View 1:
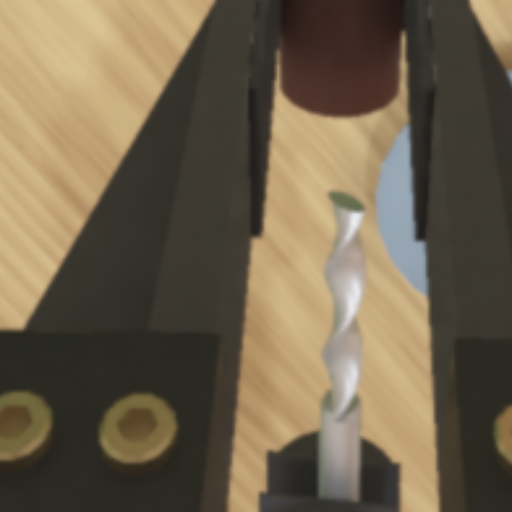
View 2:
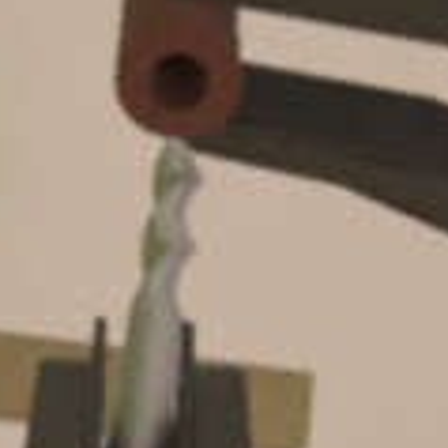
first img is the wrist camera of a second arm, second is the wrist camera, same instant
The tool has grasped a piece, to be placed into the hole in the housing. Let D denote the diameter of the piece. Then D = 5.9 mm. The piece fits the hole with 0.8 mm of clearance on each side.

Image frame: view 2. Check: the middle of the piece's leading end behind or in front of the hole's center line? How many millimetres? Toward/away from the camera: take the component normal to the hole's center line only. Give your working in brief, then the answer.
View 2: leading end at (182, 159), hole at (177, 82)
View 1: leading end at (346, 201), hole at (339, 82)
Let g be the gap along the axis, d the offset away from view 2's camera, and s the offset to the right in view 2
s ≈ 0.7 mm
In view 2 it looks 8.4 mm out along the axis: 0.41 g + 0.91 d = 8.4
In view 1 it looks 14.8 mm out along the axis: 0.84 g + 0.06 d + 0.54 s = 14.8
Solving: g = 17.1 mm, d = 1.5 mm
Answer: 1.5 mm behind

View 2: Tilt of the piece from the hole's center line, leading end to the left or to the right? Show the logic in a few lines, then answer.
Leading end at (182, 159)
50 mm back along its center line: (143, 425)
If it were straight, that would be at (178, 426)
The difference has a component of 34.5 px to the left
At about 11.86 px/mm, that's 34.5 / 11.86 = 2.9 mm
Its rear end leans asin(2.9 / 50) = 3° that way, so its leading end points to the right
Answer: Right
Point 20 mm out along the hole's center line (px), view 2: (176, 159)
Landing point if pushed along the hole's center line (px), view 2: (183, 93)
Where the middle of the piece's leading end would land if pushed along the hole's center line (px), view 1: (350, 86)
